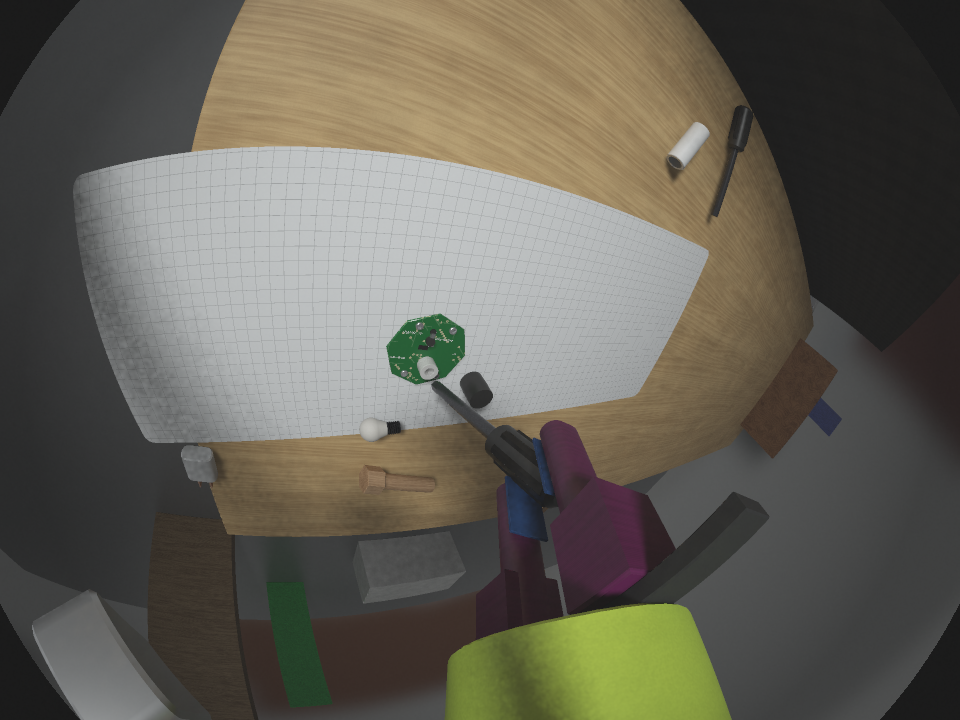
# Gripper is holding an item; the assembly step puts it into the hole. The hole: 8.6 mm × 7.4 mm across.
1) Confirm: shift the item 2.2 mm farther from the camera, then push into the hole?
No. That move goes the wrong way. Swing the item's tail end 13° left and 14° farther from the camera, pivoting on its tip. Turn it 8° counterclockwise, as seen from its tail end. Move the item 2.2 mm closer to the camera. Then slide it straight in.
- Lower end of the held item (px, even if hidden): (435, 385)
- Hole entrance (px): (429, 372)
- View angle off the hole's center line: 42°
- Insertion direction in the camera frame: [-0.38, -0.59, 0.72]
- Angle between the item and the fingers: 31°
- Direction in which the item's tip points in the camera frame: [-0.51, -0.29, 0.81]
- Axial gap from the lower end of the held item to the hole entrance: 13.5 mm
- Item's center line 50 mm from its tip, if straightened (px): (458, 434)
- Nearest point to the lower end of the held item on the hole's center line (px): (434, 383)
